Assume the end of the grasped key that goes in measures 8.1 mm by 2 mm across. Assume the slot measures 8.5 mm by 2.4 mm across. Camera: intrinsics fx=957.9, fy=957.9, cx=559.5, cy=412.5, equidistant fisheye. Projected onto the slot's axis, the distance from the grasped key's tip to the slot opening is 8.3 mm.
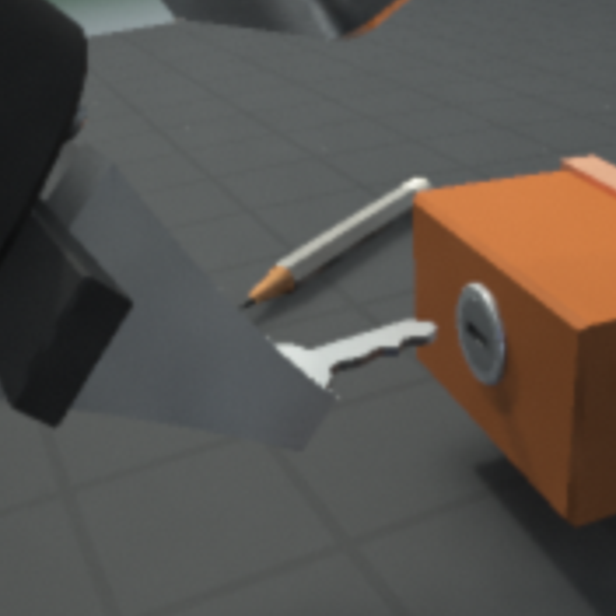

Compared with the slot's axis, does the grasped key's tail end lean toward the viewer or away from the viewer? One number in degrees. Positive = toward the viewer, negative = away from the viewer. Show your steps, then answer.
If it were straight, the grasped key would be seen about 69° from end-on
It's seen about 59° from end-on
Its tail end leans 69 - 59 = 10° toward the viewer, so its leading end points away from the viewer
Answer: 10
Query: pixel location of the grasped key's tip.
(432, 329)
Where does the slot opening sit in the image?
(477, 335)
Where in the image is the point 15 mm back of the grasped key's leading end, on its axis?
(362, 351)
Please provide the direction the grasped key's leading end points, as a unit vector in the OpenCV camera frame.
[0.75, -0.30, 0.59]
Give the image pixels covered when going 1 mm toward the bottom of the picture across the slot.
5.4
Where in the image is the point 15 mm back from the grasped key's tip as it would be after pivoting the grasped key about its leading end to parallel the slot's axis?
(355, 346)
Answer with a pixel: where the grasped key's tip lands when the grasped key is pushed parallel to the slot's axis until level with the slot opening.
(473, 320)
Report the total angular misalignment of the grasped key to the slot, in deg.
11 deg
